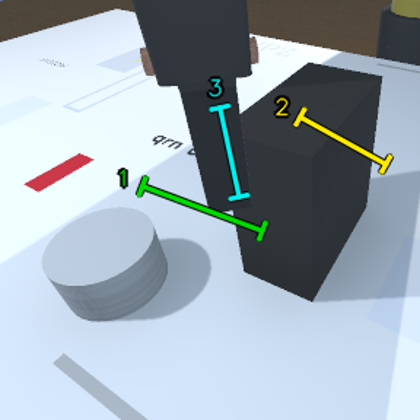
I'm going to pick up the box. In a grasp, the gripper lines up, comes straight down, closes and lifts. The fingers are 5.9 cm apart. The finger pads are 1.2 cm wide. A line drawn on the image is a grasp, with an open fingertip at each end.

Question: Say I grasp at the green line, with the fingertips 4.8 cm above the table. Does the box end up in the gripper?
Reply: No.
